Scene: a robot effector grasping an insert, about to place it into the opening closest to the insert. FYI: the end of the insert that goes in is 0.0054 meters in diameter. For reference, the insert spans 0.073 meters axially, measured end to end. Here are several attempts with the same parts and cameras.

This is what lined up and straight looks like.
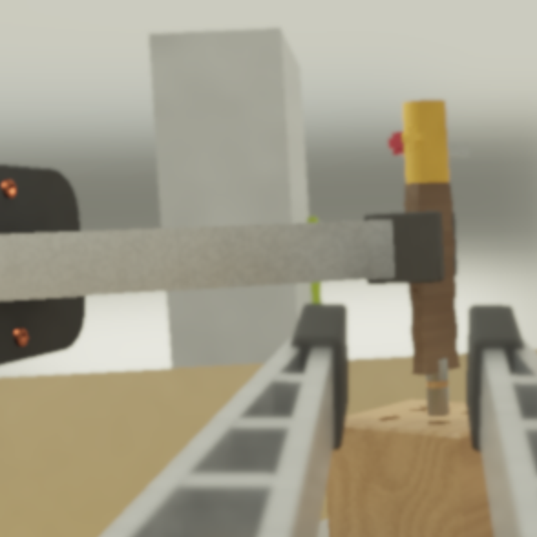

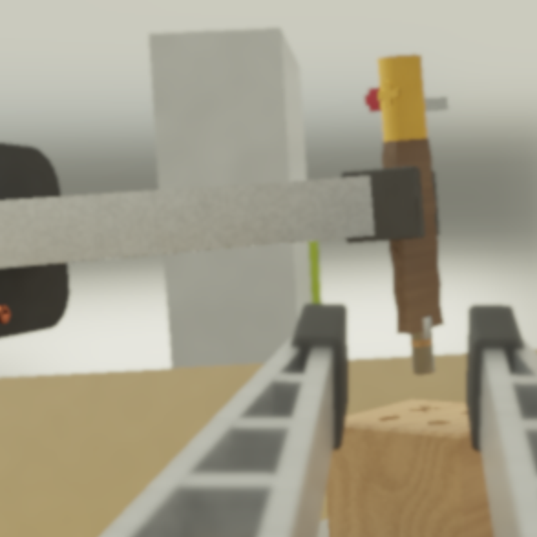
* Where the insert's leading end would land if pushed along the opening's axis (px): (426, 422)

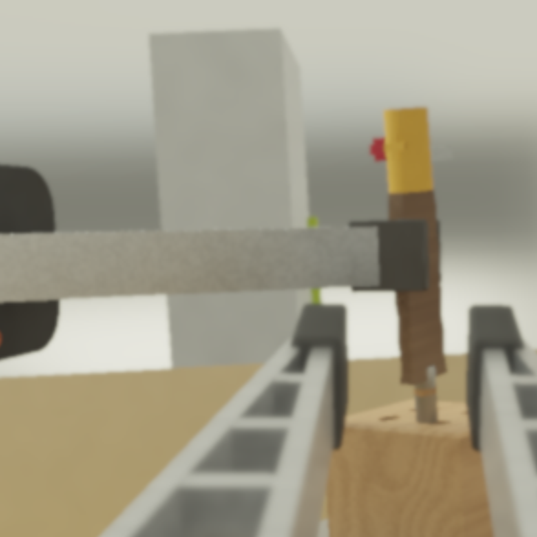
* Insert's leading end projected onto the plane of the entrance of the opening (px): (427, 422)

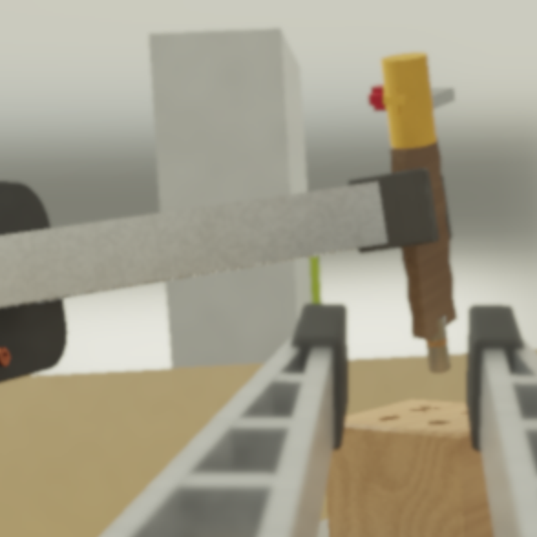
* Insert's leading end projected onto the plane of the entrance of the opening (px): (442, 421)

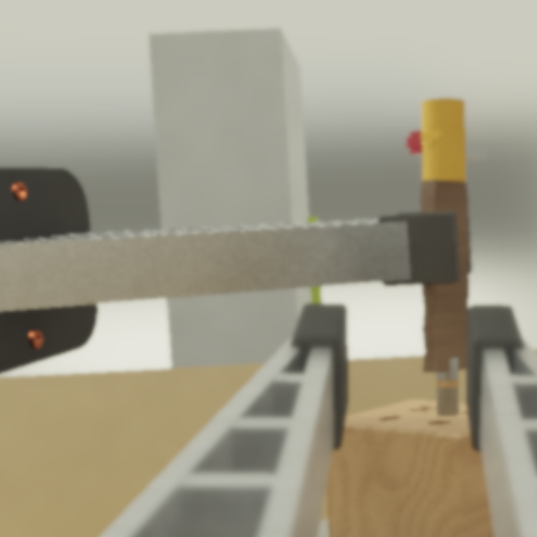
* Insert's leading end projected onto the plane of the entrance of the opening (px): (448, 423)

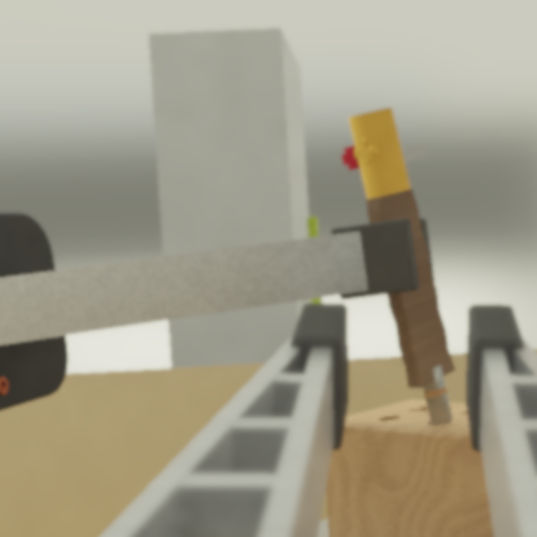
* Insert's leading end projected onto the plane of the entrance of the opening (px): (442, 424)

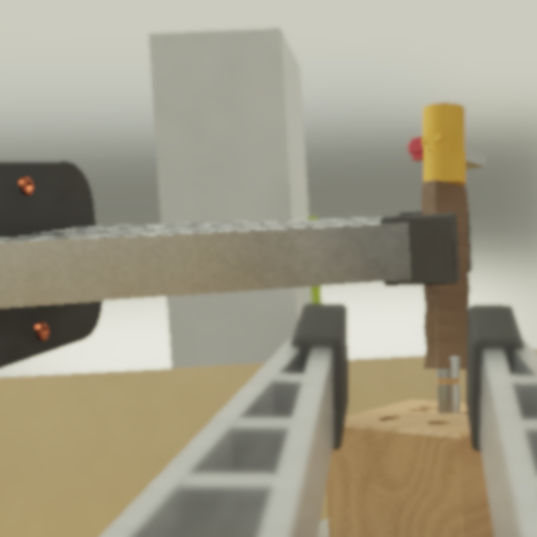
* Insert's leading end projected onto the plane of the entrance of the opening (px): (449, 423)

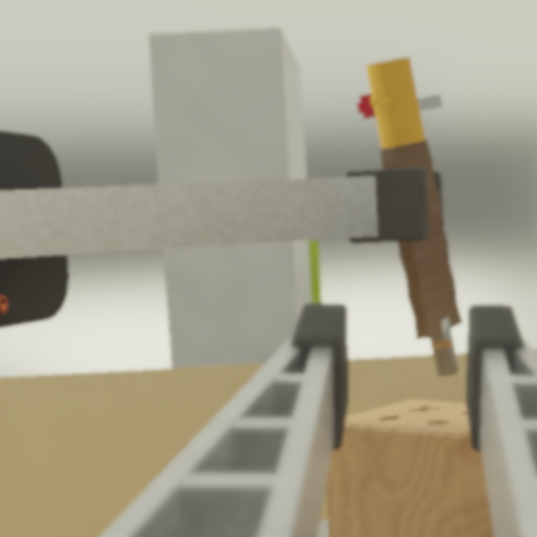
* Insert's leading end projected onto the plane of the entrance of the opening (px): (450, 421)
